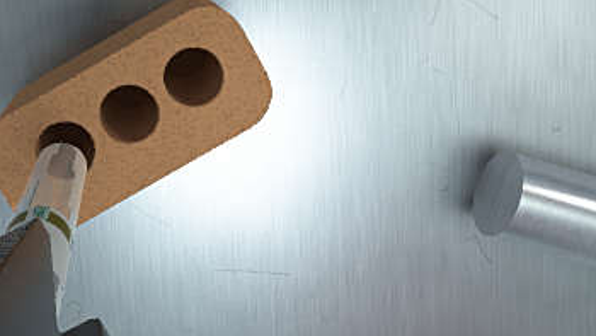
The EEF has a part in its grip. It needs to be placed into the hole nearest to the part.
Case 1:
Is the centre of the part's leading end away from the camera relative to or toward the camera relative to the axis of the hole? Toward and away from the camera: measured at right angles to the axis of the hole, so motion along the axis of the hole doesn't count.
away
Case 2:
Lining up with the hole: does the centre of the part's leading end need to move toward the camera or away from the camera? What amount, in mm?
toward, 1.9 mm
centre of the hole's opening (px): [65, 150]
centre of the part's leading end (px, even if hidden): [61, 166]
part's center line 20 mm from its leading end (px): [54, 189]
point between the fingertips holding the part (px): [29, 298]
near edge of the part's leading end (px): [68, 145]
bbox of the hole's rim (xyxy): [35, 122, 94, 179]
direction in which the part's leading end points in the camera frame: [-0.02, -0.19, 0.98]
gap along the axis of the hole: 8.5 mm
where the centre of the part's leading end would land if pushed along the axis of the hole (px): [64, 157]
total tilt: 0 degrees
